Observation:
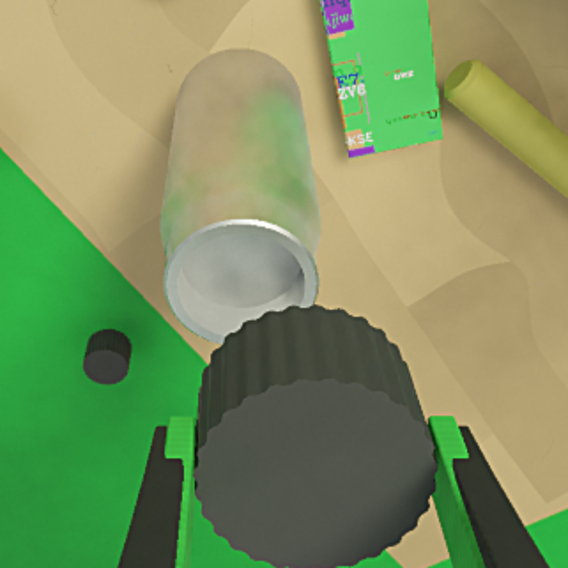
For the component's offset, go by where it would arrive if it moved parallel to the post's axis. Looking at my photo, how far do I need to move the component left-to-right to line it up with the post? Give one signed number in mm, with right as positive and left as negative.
-13.0 mm
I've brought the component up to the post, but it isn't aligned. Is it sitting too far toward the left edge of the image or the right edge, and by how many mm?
The right edge, 13.0 mm
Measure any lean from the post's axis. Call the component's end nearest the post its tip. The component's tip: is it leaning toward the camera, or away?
away
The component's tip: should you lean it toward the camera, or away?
toward
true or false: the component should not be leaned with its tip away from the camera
true
